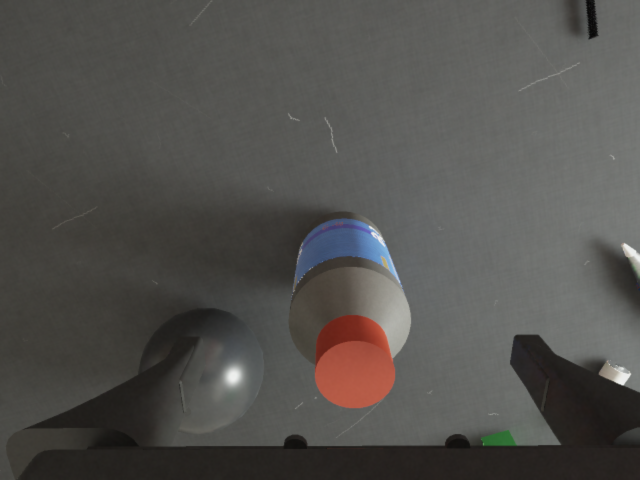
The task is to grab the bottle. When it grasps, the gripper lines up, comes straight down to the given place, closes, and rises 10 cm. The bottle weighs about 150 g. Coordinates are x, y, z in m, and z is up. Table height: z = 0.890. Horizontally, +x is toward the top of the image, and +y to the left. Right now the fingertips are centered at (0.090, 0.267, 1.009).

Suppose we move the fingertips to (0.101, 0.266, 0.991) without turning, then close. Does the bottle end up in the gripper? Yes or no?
No

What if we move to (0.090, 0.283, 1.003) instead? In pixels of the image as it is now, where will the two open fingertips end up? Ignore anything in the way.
(165, 340) and (459, 338)

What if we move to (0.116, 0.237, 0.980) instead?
(295, 250) and (568, 248)

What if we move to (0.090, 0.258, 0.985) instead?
(243, 315) and (509, 313)

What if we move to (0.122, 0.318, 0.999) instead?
(56, 253) and (361, 250)

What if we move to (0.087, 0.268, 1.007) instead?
(204, 356) and (503, 354)

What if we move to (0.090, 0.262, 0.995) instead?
(228, 328) and (509, 326)

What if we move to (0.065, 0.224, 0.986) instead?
(328, 372) and (583, 371)

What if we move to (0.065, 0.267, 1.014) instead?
(207, 421) and (506, 419)
